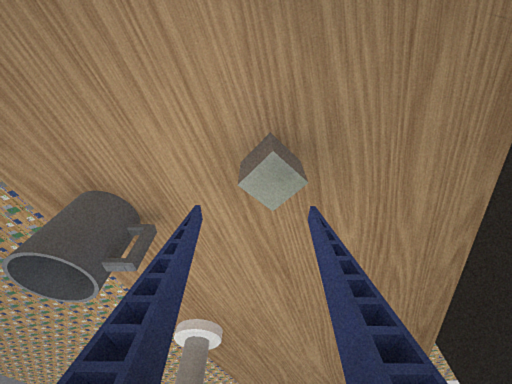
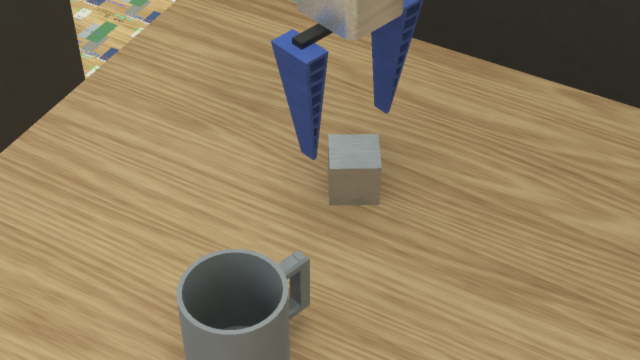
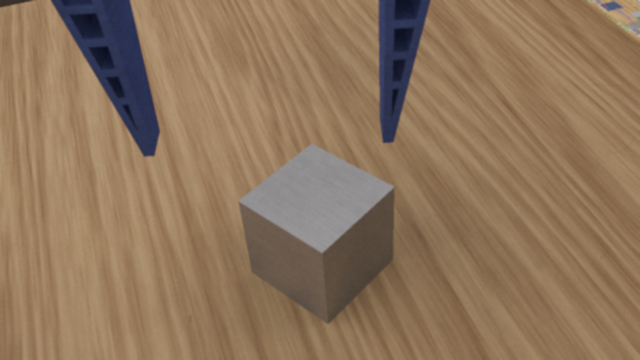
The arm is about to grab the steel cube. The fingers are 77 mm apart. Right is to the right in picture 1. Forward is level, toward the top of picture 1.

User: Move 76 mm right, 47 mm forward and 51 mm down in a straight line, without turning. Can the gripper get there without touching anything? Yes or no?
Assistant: No
